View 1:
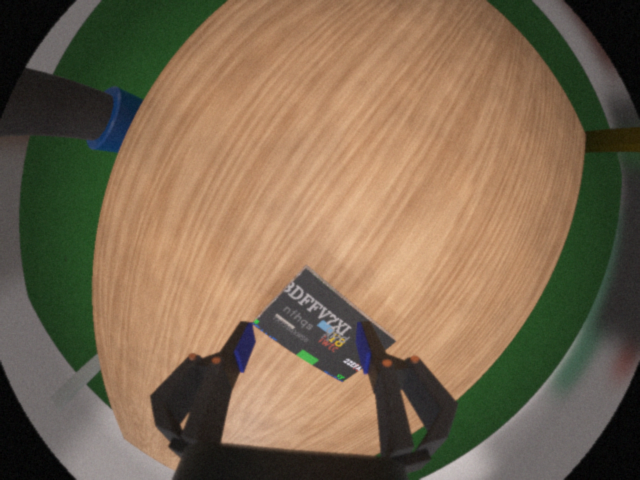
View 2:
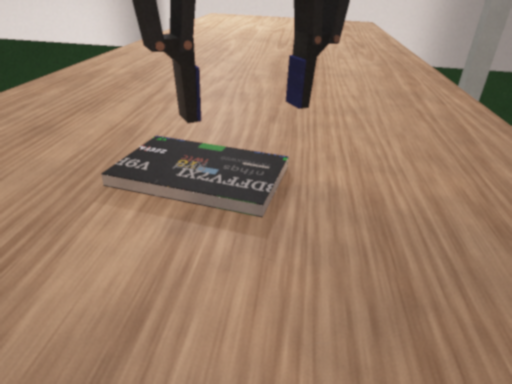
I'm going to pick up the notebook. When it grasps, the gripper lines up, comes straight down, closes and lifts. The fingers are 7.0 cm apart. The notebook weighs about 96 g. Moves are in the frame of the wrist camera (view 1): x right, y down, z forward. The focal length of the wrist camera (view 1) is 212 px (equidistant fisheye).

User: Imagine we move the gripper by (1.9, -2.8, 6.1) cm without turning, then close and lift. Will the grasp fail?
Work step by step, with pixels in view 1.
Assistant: Open fingertips: (291, 278) and (366, 277)
Their height above the table: 0.4 cm
Way in: a finger hits the notebook at (291, 290).
Answer: Yes.

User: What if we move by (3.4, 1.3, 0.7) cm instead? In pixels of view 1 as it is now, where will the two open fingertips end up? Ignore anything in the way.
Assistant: (304, 345) and (397, 339)

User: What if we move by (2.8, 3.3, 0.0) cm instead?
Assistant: (295, 373) and (390, 367)

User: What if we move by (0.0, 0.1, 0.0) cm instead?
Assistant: (254, 333) and (356, 334)

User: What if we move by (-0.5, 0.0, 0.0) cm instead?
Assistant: (247, 331) and (348, 332)

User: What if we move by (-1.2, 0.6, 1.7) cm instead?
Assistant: (246, 328) and (336, 330)

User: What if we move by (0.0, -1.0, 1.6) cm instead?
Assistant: (259, 311) and (353, 311)

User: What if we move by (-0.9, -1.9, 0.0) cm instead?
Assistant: (239, 306) and (343, 307)
